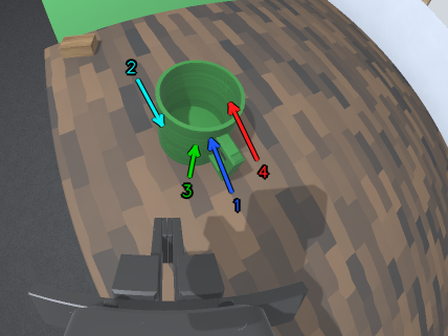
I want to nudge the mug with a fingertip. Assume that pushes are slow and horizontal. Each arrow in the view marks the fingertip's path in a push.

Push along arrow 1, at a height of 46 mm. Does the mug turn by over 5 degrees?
No
